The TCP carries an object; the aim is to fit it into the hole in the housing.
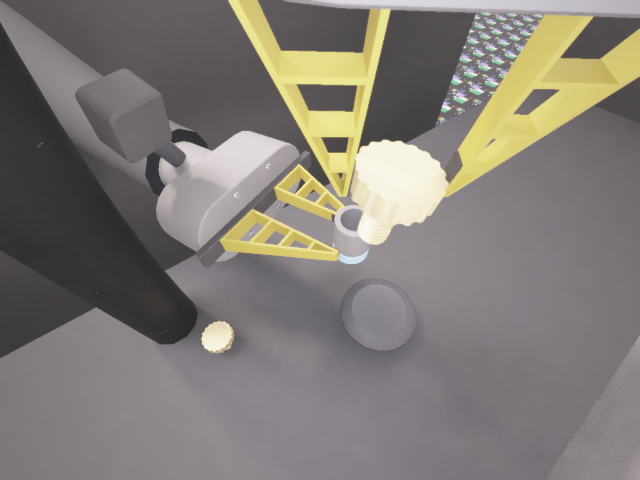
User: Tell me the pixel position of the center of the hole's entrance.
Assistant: (355, 219)
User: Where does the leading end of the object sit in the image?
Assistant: (372, 232)
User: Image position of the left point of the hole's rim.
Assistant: (340, 216)
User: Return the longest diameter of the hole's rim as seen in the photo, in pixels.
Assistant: 30 px
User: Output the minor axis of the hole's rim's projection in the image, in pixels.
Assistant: 23 px
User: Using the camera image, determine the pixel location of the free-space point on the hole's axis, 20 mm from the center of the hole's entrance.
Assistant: (359, 195)
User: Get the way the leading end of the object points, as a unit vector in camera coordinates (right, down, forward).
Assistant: [-0.12, 0.57, 0.81]
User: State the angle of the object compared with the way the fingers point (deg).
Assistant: 11°
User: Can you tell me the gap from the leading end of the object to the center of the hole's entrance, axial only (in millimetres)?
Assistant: 9.3 mm
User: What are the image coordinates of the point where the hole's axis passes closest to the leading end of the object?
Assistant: (356, 209)
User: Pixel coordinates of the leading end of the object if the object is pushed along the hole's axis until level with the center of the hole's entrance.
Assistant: (369, 242)
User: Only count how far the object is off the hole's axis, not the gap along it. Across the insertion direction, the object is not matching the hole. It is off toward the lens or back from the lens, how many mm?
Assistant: Toward the lens, 14.3 mm.
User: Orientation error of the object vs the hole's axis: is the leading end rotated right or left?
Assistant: Left
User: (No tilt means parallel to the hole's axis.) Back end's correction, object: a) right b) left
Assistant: b
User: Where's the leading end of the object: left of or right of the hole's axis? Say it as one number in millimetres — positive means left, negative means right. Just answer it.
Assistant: -10.5
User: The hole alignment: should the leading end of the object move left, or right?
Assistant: Left
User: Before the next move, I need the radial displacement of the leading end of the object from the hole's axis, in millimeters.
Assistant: 17.8 mm
